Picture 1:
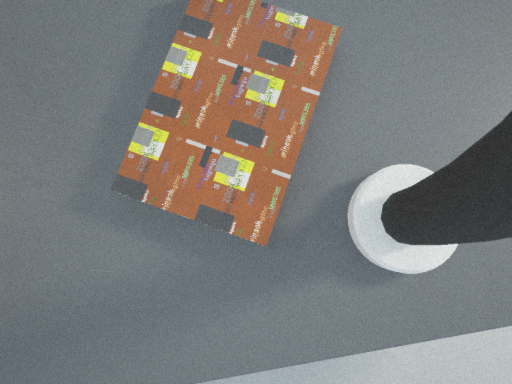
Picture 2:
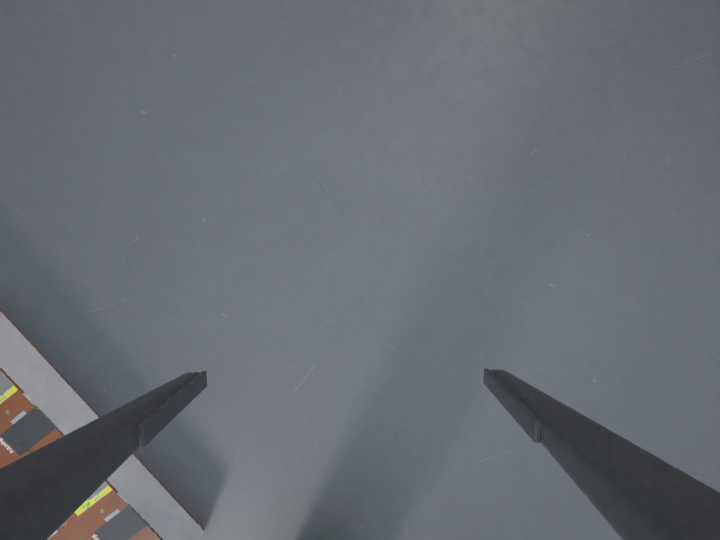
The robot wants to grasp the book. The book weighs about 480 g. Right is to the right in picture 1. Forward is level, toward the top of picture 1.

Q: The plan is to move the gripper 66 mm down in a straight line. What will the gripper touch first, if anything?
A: Nothing
